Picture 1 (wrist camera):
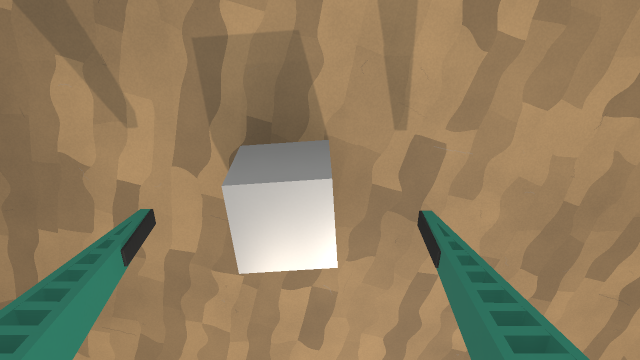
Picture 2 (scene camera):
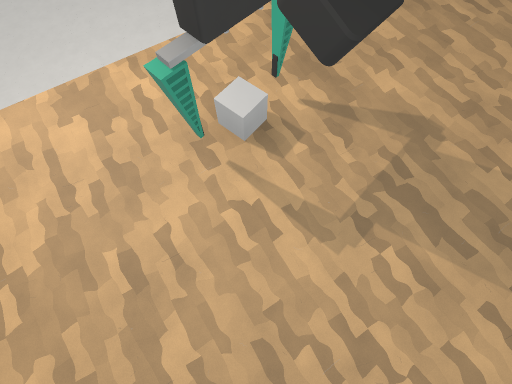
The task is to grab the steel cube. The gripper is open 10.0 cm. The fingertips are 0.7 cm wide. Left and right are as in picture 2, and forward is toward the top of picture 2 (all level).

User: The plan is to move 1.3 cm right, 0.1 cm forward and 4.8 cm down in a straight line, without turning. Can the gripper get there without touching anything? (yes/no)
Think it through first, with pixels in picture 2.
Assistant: Path of the gripper's tip: (239, 103) to (253, 131)
Height above the table: 2.7 cm to -2.1 cm
After 2.8 cm, a finger hits the table at (211, 146).
Answer: no
